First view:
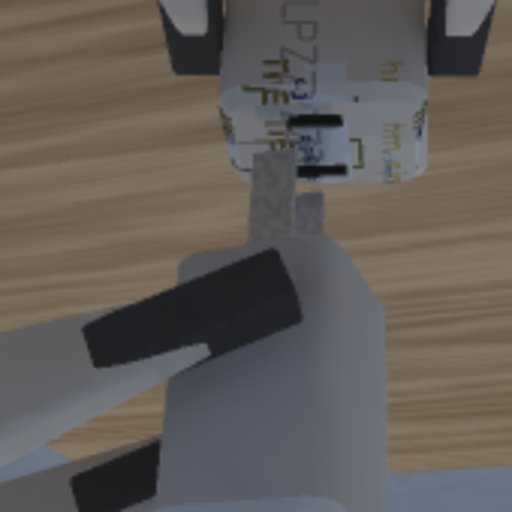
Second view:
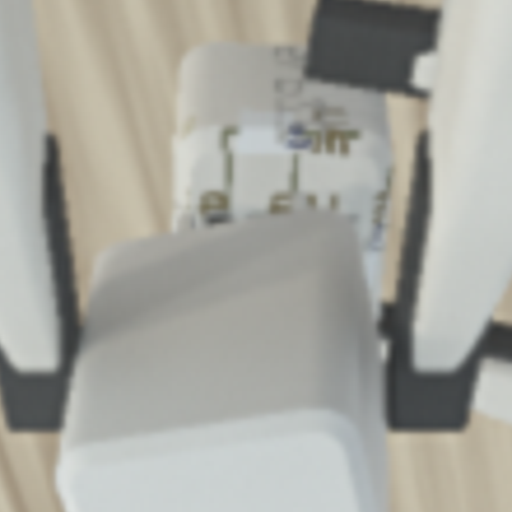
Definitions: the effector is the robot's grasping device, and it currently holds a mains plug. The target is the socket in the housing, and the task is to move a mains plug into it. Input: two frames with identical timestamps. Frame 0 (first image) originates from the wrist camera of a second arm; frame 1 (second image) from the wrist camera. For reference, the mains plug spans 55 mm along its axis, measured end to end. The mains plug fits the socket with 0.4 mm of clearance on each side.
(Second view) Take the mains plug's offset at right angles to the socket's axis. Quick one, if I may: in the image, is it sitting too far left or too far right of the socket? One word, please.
left

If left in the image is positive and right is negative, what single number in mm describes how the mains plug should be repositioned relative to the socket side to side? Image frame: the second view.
-3.0 mm

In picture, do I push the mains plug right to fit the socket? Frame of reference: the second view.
Yes

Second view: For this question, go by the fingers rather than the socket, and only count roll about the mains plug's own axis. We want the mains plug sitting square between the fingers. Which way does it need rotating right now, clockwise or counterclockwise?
It needs rotating clockwise, by 13°.

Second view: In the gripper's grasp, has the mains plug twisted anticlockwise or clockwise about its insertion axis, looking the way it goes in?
Anticlockwise

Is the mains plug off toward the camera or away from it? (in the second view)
toward

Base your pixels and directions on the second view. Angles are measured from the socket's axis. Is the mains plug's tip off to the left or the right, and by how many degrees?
The right, 2°

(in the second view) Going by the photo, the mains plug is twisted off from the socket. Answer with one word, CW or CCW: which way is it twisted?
CCW

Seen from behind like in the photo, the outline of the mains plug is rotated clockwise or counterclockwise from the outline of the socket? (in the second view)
counterclockwise

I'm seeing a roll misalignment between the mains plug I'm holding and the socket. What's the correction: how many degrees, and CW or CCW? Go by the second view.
15° CW
